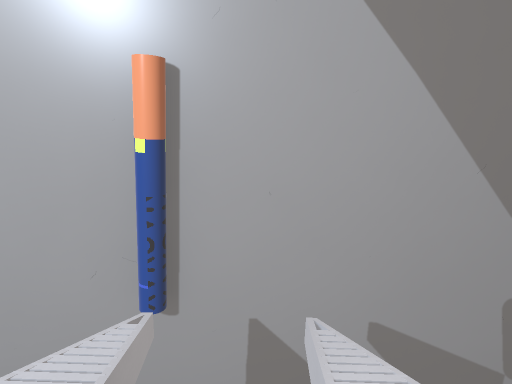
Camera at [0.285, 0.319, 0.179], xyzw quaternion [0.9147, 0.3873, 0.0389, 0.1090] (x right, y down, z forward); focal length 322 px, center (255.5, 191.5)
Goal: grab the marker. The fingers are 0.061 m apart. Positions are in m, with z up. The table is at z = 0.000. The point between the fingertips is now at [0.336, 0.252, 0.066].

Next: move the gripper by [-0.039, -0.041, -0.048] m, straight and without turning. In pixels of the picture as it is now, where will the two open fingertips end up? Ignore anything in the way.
[78, 270] and [189, 274]

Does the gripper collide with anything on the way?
No.

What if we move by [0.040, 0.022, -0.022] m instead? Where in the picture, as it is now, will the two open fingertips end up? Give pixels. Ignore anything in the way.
[261, 320] and [390, 324]

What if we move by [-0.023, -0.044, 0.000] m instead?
[40, 354] and [187, 359]
